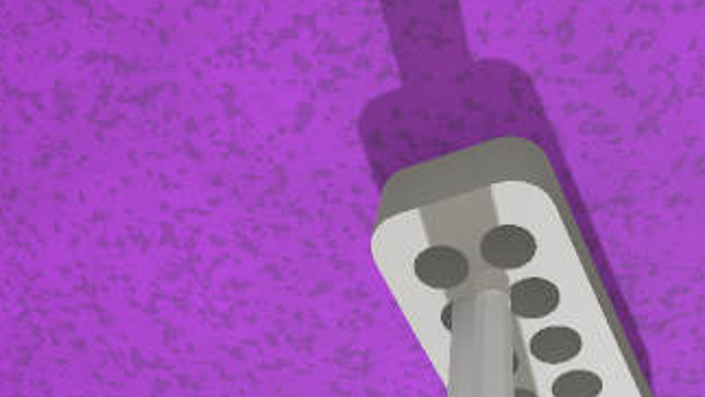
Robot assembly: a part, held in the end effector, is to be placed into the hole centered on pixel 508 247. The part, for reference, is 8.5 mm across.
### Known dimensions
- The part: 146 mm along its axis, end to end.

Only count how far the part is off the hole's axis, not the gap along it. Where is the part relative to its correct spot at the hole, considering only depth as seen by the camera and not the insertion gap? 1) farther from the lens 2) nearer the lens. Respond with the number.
1
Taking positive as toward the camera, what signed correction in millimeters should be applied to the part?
+6.5 mm
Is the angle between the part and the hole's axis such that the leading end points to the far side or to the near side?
far side
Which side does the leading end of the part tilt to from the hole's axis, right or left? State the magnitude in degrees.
0.2° right
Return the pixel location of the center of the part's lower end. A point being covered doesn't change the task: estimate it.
(492, 280)
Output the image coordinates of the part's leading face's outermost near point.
(492, 269)
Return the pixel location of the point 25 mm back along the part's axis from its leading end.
(492, 326)
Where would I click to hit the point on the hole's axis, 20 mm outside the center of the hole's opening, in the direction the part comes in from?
(510, 291)
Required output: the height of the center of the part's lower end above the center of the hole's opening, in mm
6.0
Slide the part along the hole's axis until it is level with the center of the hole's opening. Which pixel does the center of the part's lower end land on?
(492, 267)
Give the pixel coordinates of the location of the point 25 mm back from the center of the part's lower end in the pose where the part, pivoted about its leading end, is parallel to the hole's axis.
(493, 340)
